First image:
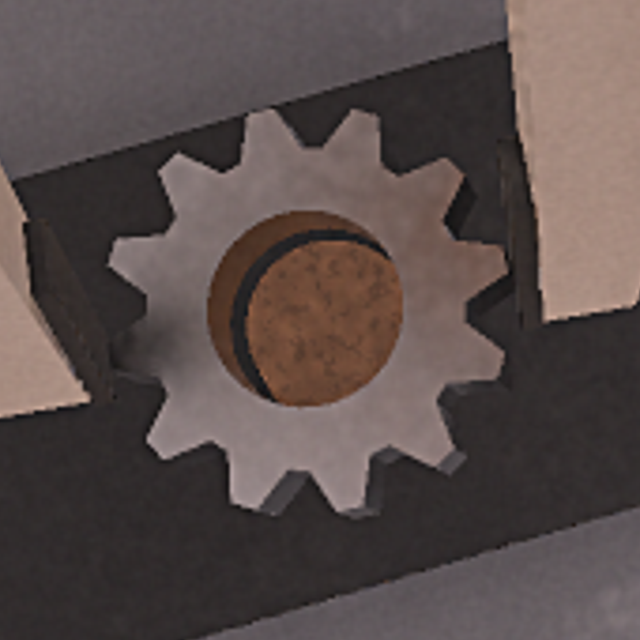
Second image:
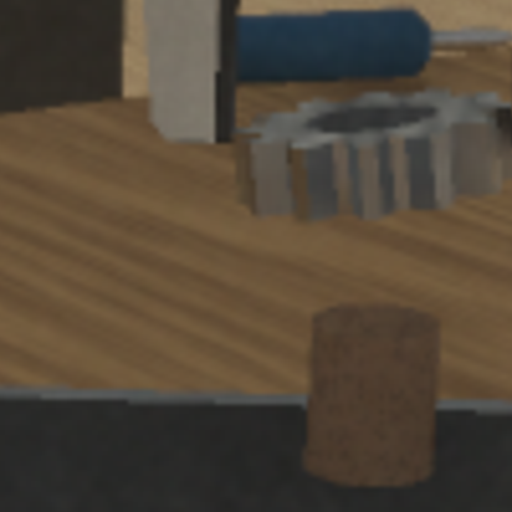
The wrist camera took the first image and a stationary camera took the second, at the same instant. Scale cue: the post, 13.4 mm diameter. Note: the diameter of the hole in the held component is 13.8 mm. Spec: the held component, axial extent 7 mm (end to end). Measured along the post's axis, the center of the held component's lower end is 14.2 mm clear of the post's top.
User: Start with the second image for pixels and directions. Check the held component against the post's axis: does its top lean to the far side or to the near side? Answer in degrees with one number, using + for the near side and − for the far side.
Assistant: -3

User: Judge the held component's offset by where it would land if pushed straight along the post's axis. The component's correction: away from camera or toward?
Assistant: Away from the camera.

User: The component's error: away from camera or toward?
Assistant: Toward the camera.

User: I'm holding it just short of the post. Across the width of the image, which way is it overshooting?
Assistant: To the left.

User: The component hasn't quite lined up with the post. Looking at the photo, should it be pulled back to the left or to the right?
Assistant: It should be pulled back to the right.

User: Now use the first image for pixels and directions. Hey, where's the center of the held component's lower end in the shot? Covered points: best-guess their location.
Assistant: (324,323)

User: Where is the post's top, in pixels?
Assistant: (333,326)

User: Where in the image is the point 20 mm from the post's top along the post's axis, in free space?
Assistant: (326,292)

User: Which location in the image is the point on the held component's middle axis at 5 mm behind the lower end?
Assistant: (311,313)

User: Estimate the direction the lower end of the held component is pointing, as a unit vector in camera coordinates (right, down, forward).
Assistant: [0.09, 0.09, 0.99]

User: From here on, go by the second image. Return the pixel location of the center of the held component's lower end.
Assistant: (377,190)

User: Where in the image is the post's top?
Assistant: (376,321)

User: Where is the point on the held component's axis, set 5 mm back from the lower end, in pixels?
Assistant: (373,142)

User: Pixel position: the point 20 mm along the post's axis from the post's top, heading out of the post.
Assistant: (387,131)

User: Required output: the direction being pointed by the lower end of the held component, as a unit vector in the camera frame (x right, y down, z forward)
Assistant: [0.12, 0.94, 0.33]

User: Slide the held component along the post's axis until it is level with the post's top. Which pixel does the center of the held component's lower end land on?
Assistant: (370,324)

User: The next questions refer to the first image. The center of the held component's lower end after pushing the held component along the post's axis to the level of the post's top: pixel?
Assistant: (330,345)
